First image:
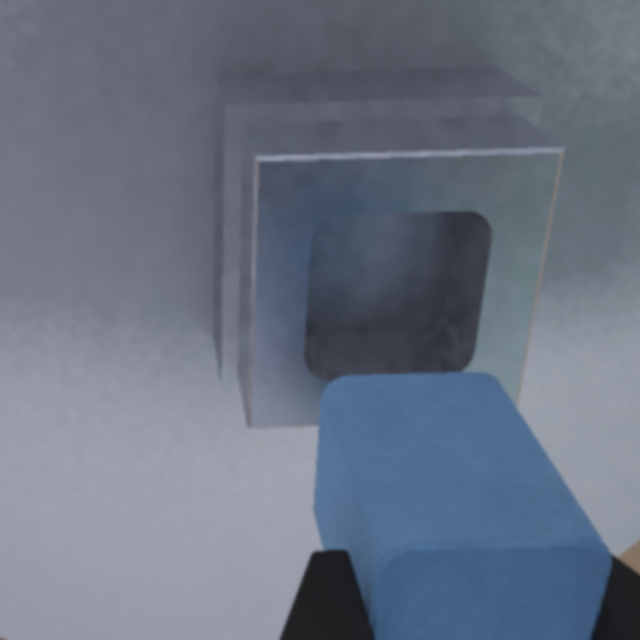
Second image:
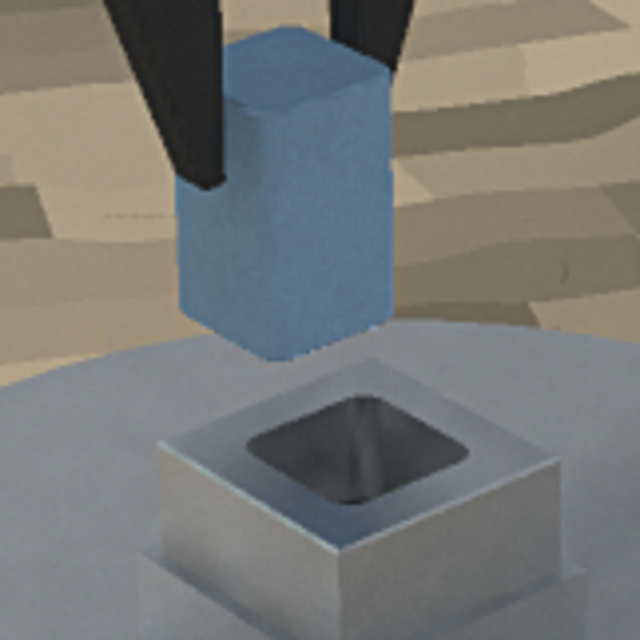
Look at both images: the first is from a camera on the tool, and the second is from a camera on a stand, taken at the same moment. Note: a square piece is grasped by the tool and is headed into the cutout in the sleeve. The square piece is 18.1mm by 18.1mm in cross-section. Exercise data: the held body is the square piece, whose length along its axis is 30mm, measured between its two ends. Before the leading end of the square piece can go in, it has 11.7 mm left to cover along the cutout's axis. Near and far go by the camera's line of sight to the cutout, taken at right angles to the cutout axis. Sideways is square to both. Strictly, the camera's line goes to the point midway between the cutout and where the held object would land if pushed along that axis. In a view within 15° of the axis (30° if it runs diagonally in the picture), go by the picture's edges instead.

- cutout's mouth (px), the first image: (395, 299)
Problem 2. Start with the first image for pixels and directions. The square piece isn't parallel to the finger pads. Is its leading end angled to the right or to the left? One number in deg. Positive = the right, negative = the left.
0
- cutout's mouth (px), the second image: (356, 449)
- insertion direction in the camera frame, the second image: [0.08, 0.90, 0.42]
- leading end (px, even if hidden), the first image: (404, 451)
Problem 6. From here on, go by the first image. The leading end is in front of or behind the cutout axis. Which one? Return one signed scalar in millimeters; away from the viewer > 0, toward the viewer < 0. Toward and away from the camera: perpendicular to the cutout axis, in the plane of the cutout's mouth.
+10
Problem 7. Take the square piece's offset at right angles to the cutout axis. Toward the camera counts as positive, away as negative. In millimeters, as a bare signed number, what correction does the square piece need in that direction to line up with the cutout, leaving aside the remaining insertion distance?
10
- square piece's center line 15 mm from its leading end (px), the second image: (283, 190)
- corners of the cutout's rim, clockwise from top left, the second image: (233, 444), (366, 390), (480, 453), (345, 511)
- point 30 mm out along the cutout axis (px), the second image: (351, 200)
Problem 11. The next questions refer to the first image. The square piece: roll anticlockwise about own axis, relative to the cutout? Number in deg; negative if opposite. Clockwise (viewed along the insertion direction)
0
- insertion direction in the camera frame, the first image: [-0.02, -0.53, 0.85]
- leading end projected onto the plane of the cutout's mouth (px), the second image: (289, 407)
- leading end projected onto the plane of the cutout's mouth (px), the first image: (381, 399)
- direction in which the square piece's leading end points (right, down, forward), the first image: [-0.01, -0.53, 0.85]
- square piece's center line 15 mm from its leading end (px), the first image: (438, 533)
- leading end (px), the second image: (286, 313)
